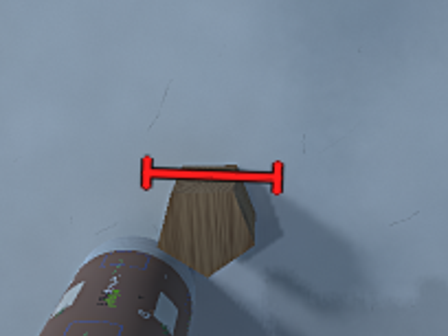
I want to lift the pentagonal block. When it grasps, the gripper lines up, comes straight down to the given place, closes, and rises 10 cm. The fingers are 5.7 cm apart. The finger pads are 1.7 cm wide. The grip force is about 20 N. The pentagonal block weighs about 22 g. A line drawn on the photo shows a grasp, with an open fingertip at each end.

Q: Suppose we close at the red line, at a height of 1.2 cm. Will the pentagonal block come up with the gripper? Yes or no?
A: Yes
